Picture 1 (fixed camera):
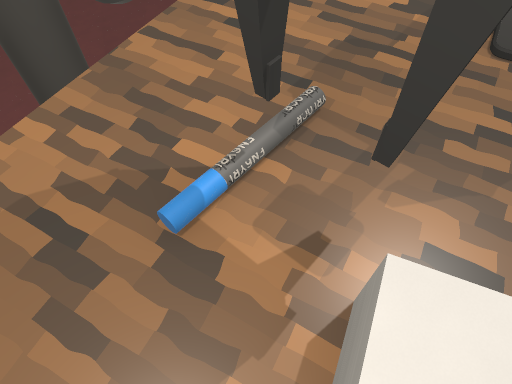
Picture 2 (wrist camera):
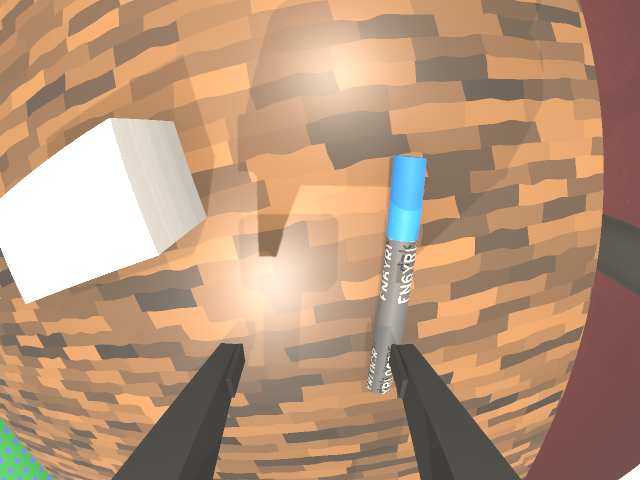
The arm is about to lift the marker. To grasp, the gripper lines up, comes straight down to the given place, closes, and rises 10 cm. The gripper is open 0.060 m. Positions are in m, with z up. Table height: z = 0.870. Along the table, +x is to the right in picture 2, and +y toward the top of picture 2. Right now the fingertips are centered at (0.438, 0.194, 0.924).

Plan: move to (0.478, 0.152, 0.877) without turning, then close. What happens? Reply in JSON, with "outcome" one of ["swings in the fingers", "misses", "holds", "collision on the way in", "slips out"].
{"outcome": "holds"}

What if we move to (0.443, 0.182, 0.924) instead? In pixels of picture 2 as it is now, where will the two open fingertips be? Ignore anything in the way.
(259, 374) and (398, 373)

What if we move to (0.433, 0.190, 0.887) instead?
(249, 314) and (365, 315)

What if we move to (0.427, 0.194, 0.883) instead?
(239, 303) and (353, 304)

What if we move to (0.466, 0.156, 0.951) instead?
(313, 459) and (450, 448)
